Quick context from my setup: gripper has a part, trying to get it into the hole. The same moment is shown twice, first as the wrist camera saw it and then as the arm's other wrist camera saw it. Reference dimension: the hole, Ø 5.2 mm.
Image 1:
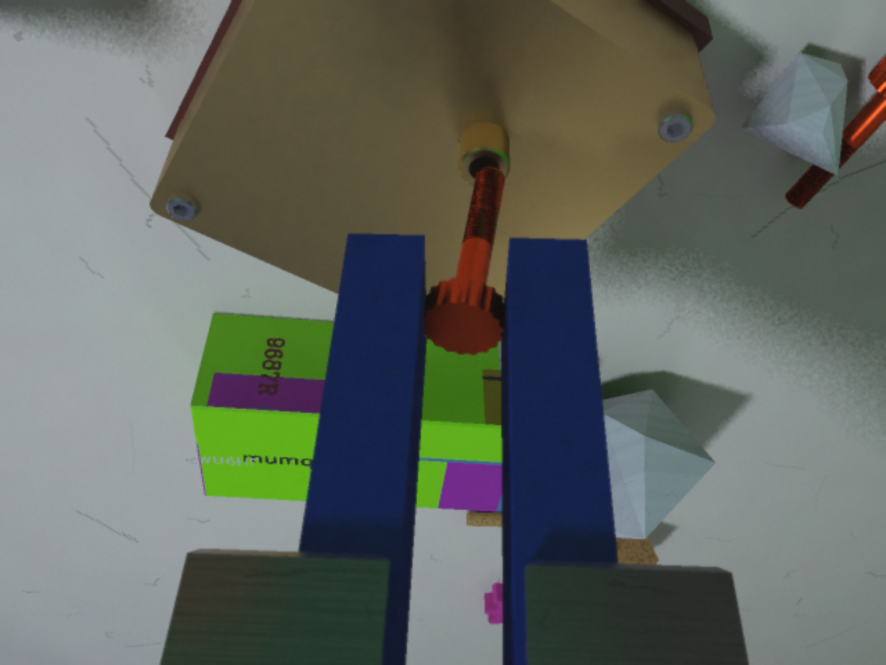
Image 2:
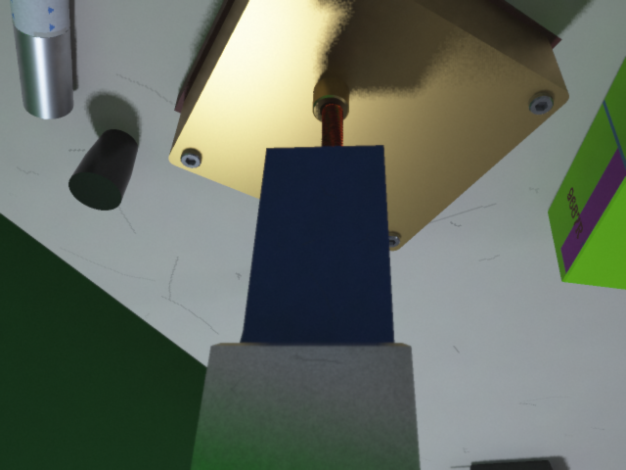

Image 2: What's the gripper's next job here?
Swing the part's rear end 7 deg toward the camera, pivoting on its tip. Shift the part 0.12 cm away from the camera. Then push it straight in.
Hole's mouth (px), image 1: [484, 169]
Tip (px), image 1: [490, 177]
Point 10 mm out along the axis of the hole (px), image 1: [483, 209]
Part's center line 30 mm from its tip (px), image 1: [464, 312]
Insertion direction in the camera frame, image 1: [0.04, -0.78, 0.63]
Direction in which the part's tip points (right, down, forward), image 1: [0.16, -0.77, 0.62]
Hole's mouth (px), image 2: [330, 110]
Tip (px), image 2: [332, 110]
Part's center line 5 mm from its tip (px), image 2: [332, 127]
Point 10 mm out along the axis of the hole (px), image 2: [329, 139]
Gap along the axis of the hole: 0.14 cm
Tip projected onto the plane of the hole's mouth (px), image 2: [332, 107]
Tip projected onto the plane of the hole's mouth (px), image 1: [490, 171]

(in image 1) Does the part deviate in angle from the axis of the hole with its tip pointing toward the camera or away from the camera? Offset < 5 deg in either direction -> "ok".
ok

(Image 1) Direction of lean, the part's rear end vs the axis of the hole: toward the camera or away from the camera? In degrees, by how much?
0 deg
